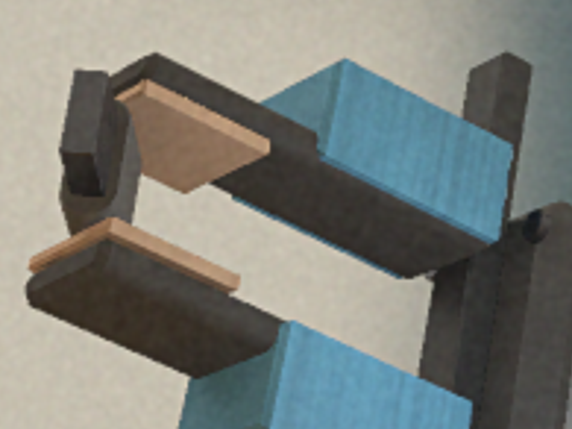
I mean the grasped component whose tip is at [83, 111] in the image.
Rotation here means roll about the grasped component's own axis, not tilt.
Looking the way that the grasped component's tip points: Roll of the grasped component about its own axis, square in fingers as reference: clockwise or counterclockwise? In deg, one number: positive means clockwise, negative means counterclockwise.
4
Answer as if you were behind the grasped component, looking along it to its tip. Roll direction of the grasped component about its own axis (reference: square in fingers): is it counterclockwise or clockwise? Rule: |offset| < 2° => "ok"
Clockwise
